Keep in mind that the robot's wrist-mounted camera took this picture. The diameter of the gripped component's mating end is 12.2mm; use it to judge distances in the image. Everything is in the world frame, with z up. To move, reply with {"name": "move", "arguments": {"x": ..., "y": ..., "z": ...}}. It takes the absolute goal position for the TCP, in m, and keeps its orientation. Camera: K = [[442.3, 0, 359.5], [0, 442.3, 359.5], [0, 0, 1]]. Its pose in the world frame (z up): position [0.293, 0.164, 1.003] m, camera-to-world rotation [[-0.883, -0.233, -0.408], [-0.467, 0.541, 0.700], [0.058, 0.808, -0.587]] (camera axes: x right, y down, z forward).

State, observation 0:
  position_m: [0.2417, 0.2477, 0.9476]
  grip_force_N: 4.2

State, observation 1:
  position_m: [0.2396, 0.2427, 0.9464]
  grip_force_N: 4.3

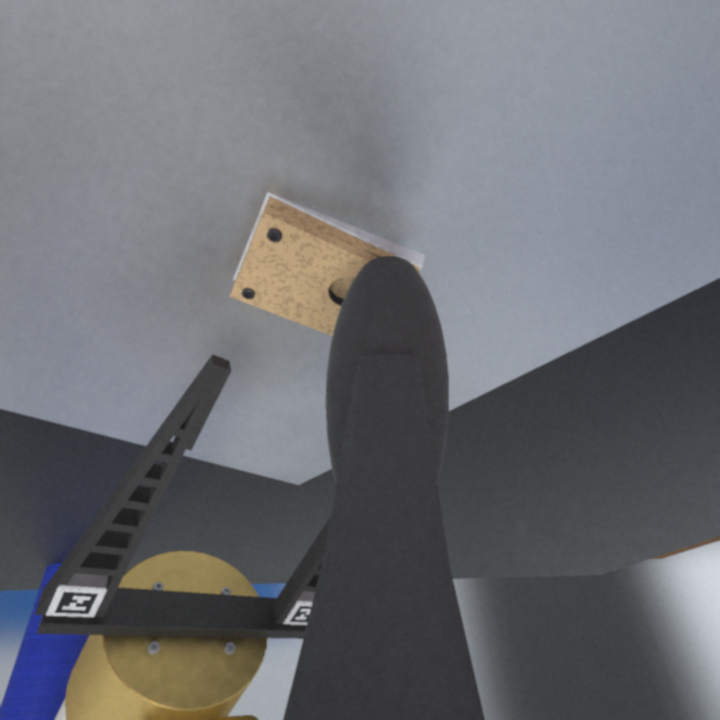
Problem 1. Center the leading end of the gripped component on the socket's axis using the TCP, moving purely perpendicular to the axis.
{"name": "move", "arguments": {"x": 0.2448, "y": 0.2618, "z": 0.9458}}
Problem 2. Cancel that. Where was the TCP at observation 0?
[0.2417, 0.2477, 0.9476]
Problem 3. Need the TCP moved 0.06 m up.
{"name": "move", "arguments": {"x": 0.2396, "y": 0.2427, "z": 1.0064}}
